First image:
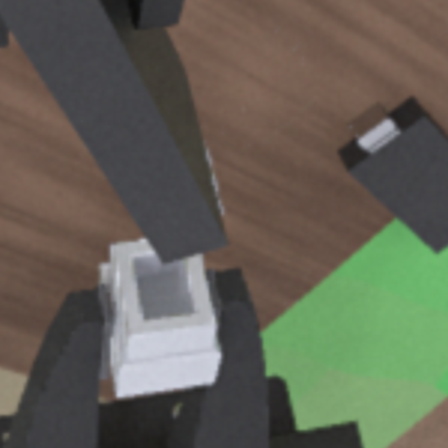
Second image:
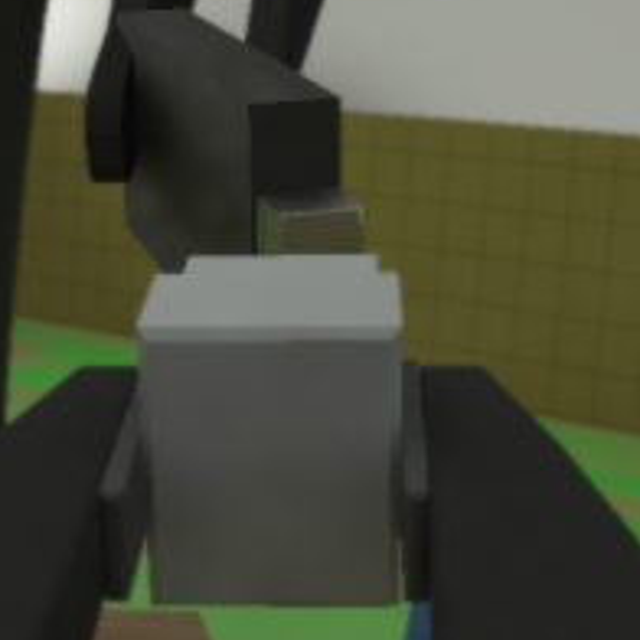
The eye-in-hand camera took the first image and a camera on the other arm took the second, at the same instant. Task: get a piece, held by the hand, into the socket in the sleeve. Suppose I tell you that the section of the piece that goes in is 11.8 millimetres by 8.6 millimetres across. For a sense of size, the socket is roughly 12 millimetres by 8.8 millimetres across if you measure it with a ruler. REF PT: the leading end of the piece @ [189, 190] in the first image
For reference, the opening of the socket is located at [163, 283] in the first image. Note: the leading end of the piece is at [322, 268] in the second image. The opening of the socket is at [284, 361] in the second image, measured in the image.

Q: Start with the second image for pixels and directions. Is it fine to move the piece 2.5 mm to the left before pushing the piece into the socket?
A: No. Swing the piece's rear end 18° to the right, pivoting on its tip. Then make that move, and push it straight in.
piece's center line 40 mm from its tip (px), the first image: [113, 51]
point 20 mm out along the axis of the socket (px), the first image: [170, 227]
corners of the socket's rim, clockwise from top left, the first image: [131, 256], [181, 249], [194, 310], [143, 318]
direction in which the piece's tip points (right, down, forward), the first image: [0.37, 0.52, 0.77]
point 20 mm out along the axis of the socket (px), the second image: [293, 290]
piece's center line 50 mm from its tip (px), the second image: [203, 161]
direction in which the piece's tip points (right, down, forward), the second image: [0.30, 0.32, -0.90]
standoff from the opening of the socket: 29.5 mm
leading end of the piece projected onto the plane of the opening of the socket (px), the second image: [315, 368]
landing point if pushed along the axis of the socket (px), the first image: [176, 277]
